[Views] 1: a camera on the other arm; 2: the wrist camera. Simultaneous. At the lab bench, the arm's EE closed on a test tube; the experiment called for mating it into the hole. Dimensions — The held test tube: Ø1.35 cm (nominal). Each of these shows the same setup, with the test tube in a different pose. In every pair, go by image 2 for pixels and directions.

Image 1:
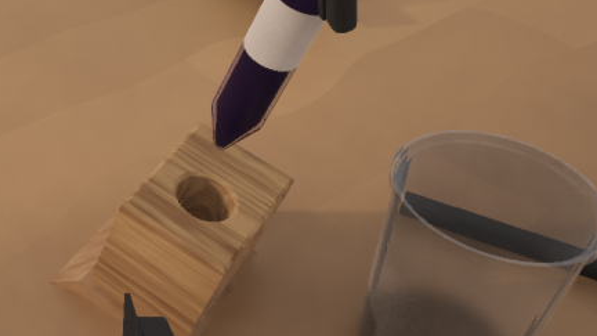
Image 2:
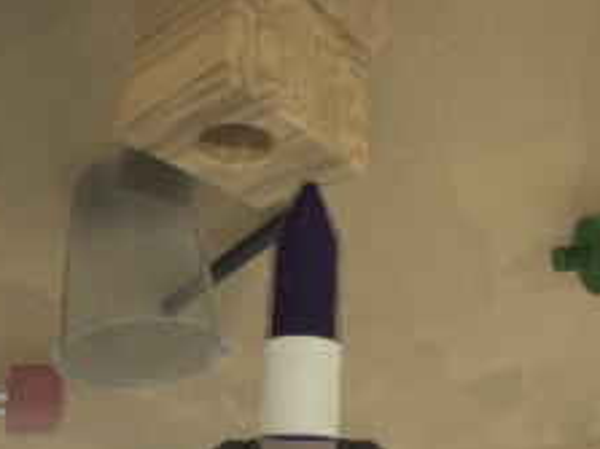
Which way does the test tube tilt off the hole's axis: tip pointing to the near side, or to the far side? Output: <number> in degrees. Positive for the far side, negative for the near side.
-0.7
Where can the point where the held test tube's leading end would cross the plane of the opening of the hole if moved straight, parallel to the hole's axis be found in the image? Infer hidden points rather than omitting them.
(310, 172)

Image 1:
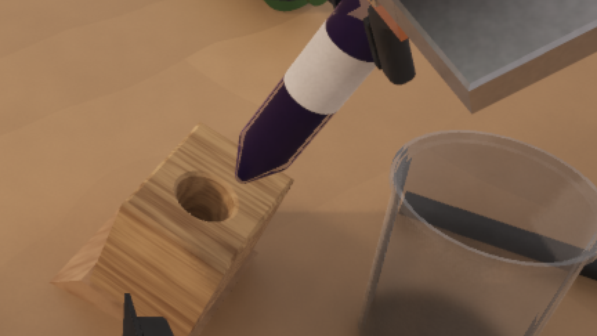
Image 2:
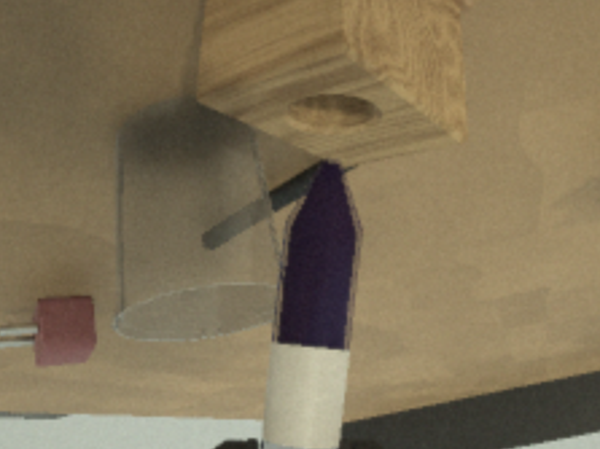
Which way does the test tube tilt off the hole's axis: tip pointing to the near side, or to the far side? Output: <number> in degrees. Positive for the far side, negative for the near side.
-4.5
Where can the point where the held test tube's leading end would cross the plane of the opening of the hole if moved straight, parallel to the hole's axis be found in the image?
(332, 133)

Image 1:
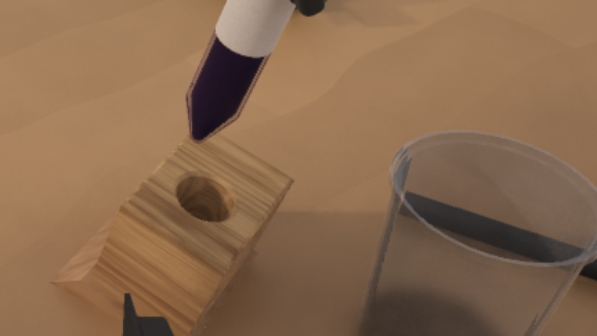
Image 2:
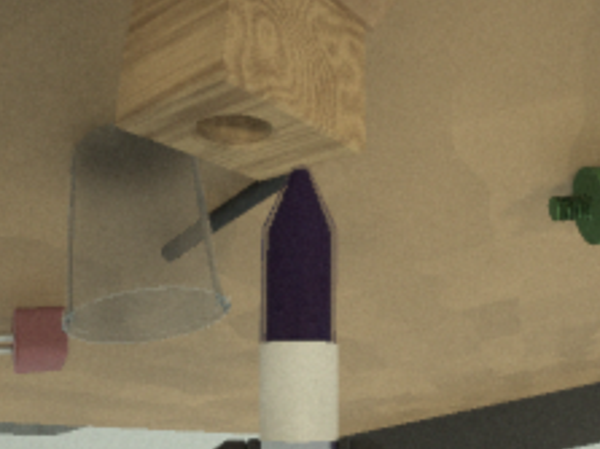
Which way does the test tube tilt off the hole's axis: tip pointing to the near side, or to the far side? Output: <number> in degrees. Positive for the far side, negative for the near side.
0.0
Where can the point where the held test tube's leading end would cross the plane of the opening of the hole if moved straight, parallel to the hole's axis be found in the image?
(301, 133)

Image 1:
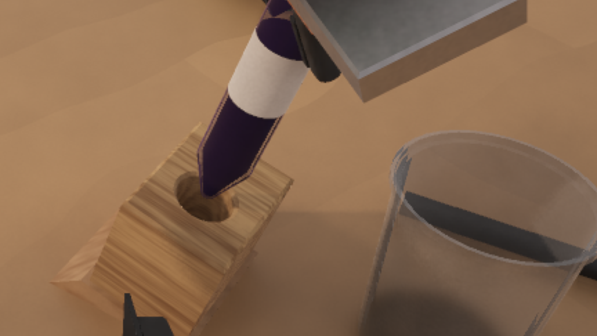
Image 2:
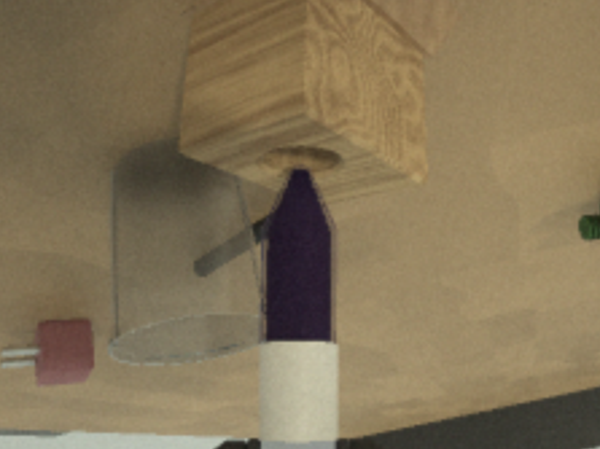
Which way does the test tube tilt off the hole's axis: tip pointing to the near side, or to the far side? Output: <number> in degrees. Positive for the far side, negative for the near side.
0.0
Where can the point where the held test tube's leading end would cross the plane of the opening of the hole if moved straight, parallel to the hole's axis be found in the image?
(300, 163)
